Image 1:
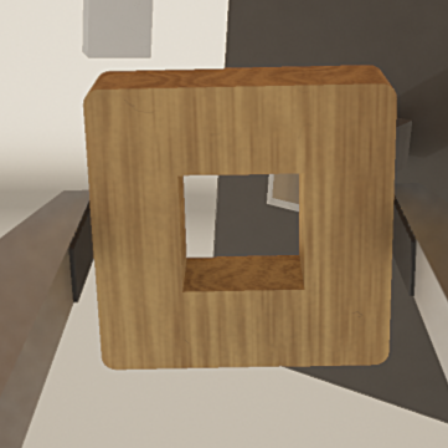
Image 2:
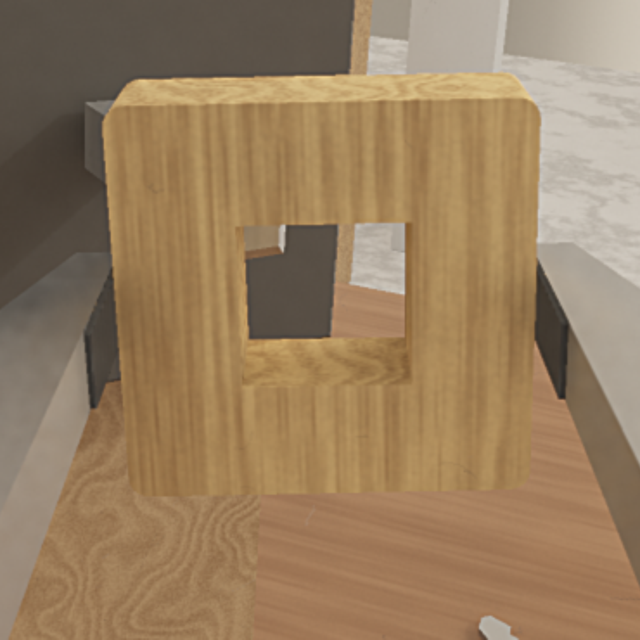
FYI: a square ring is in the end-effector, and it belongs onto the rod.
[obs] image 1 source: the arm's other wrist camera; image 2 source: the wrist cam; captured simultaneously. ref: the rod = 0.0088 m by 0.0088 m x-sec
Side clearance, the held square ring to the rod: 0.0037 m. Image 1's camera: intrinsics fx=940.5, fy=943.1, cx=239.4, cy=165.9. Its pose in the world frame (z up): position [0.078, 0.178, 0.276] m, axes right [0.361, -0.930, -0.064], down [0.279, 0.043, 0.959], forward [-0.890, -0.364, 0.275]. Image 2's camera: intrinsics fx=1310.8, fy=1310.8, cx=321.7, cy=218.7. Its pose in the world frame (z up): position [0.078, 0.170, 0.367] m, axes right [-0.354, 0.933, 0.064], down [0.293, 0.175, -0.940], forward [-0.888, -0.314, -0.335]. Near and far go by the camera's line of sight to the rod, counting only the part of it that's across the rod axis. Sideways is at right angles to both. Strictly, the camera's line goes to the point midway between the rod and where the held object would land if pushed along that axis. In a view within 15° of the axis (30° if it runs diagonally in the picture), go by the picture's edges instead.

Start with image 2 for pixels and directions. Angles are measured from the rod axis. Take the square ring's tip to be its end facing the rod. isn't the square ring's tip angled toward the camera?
no

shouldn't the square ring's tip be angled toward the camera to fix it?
yes

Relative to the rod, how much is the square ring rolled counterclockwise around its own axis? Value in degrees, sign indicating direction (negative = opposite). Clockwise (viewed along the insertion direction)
4

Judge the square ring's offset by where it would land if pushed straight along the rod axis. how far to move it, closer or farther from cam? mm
closer, 0.6 mm

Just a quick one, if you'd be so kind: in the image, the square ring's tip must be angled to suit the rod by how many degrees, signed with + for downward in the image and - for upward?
+16°

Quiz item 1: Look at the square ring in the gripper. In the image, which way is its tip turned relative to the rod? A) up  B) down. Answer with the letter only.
A
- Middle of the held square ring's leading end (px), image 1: (241, 203)
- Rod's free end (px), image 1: (288, 185)
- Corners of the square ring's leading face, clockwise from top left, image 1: (94, 70), (383, 64), (376, 324), (112, 330)
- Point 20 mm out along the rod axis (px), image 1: (217, 217)
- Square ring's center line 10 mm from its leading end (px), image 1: (242, 229)
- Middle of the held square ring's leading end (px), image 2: (325, 264)
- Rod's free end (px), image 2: (259, 226)
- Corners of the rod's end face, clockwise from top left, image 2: (239, 206), (281, 201), (278, 245), (237, 252)
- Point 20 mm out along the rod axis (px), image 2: (359, 292)
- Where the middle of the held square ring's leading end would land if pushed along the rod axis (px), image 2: (265, 225)
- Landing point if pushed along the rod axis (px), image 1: (283, 184)

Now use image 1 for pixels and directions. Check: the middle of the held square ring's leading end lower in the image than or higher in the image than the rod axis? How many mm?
Higher, 0.4 mm

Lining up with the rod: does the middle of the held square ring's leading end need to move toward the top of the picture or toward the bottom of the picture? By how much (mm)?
Down, 0.4 mm
